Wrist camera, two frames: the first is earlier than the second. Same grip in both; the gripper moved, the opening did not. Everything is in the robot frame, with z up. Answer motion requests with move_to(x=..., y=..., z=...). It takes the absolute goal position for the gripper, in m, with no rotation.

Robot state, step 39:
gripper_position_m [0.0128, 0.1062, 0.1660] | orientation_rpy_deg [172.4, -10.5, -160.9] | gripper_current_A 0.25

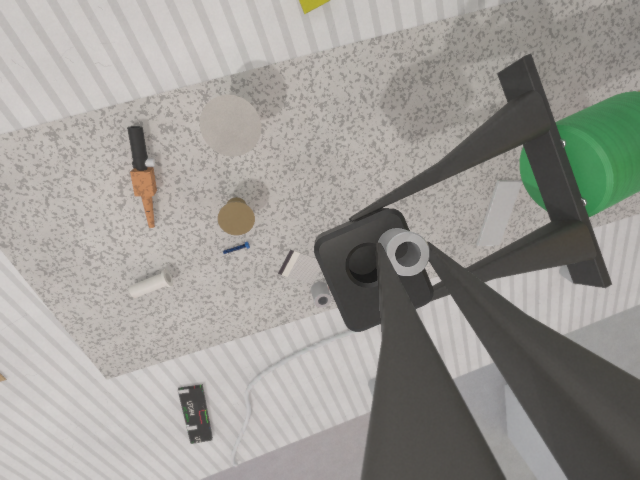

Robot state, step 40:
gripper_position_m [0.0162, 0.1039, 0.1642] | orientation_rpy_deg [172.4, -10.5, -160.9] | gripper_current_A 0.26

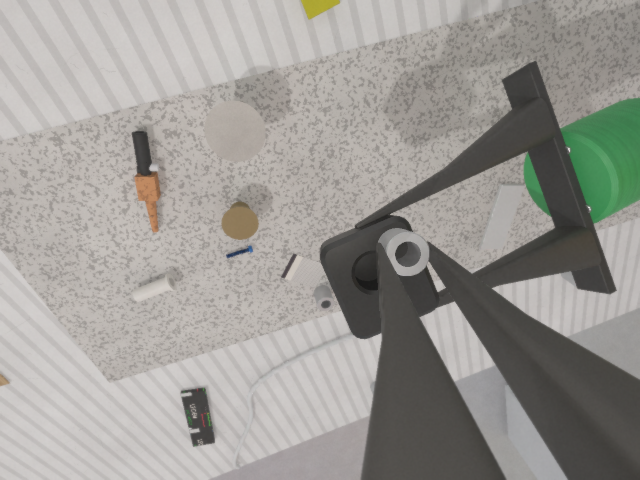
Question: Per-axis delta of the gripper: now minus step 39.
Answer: [0.0034, -0.0023, -0.0018]
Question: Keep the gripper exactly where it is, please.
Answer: move_to(x=0.0162, y=0.1039, z=0.1642)
